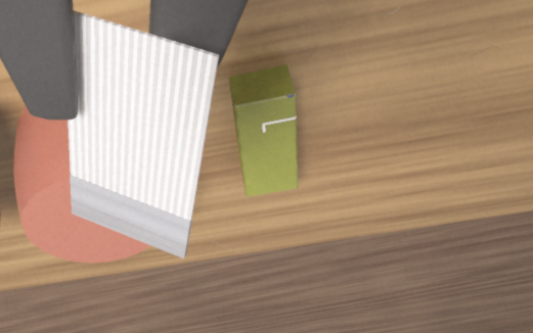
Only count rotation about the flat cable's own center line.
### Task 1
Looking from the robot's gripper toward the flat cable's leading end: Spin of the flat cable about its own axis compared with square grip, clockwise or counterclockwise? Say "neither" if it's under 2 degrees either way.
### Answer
clockwise
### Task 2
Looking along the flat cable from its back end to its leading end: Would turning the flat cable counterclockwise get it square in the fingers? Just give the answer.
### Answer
yes
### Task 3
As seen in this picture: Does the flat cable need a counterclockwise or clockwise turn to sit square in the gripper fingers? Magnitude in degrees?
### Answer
counterclockwise, 27 degrees
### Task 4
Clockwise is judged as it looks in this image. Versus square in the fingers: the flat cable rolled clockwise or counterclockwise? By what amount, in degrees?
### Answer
clockwise, 27 degrees
